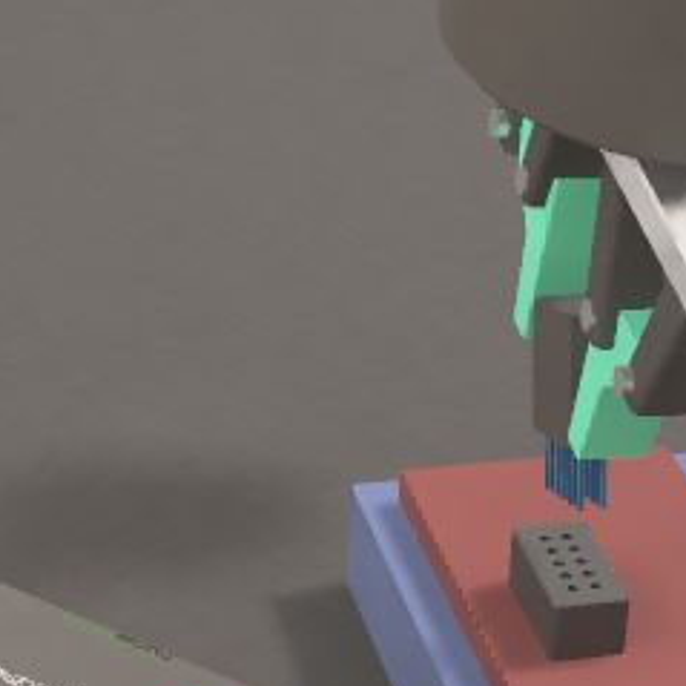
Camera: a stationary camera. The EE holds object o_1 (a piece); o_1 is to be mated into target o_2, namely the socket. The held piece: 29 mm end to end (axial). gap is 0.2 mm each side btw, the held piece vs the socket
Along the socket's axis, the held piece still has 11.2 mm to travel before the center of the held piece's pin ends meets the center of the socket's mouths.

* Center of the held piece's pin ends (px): (576, 498)
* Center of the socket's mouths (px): (570, 561)
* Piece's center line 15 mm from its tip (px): (576, 399)
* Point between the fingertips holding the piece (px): (579, 384)
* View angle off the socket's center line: 58 degrees
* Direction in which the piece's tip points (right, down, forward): [0.01, 0.98, 0.17]
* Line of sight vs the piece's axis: 77 degrees
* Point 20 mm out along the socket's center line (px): (579, 446)
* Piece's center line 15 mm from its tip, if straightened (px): (583, 410)
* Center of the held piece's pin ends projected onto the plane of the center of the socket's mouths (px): (570, 561)
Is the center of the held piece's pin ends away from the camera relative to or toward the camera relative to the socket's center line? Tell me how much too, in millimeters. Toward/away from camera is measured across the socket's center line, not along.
0.1 mm toward
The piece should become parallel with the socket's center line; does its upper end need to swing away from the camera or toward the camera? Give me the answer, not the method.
Toward
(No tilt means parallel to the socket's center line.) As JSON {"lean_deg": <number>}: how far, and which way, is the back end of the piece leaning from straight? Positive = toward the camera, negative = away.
{"lean_deg": -18}
